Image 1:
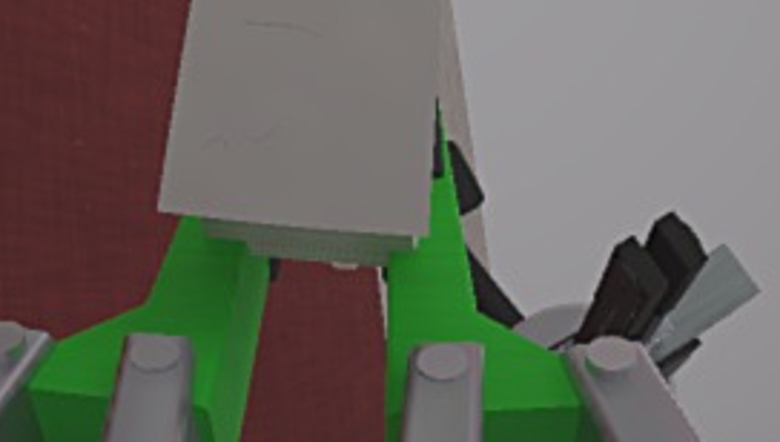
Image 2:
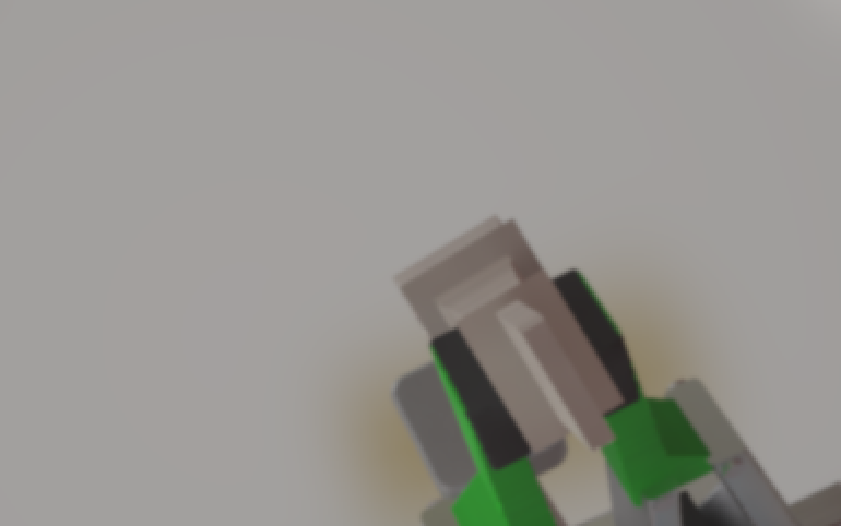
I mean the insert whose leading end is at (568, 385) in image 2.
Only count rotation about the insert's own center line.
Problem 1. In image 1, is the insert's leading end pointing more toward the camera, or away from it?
Away
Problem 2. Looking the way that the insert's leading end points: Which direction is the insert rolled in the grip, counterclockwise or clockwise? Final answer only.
Clockwise
